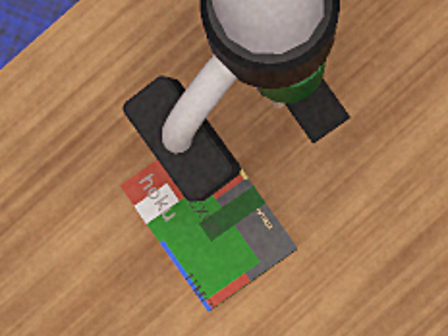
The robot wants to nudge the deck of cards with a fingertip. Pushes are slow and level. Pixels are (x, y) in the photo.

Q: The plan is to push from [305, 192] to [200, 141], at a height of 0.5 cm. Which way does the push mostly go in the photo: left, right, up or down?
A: left

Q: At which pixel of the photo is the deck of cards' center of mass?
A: [209, 217]

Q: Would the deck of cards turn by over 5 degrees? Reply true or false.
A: true
